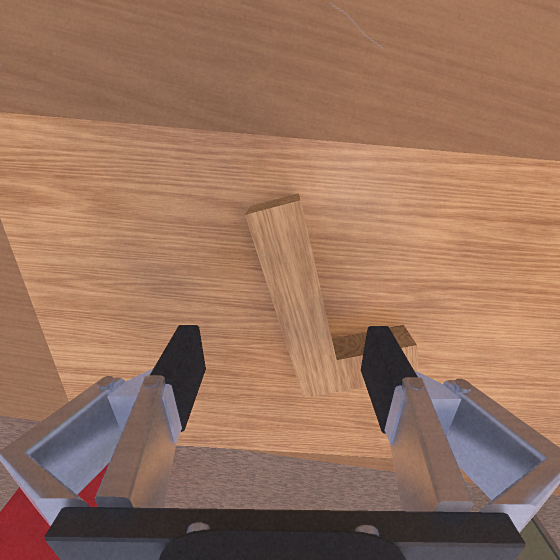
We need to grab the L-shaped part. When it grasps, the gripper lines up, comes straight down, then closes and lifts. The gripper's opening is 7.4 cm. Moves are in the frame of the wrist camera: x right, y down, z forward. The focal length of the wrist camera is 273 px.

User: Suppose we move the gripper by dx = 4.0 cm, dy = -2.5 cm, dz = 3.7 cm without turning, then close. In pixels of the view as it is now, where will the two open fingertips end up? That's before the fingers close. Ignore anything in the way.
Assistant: (288, 291) and (412, 291)

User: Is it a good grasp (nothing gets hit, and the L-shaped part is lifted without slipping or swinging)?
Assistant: No.

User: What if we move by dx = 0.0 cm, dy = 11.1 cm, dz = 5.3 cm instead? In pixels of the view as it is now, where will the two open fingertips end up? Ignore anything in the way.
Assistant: (225, 497) and (338, 499)

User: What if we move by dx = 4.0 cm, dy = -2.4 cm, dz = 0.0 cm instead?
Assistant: (289, 296) and (450, 296)
